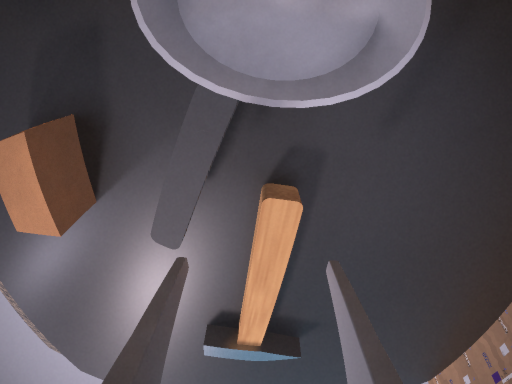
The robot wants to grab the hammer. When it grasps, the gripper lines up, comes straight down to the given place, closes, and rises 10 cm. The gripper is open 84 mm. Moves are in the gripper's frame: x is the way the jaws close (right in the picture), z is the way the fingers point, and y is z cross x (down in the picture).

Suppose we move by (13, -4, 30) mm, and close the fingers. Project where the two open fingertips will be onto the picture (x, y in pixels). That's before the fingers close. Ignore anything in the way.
(216, 230) and (337, 232)

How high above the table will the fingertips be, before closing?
28 mm

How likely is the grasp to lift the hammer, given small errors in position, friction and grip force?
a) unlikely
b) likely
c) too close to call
a
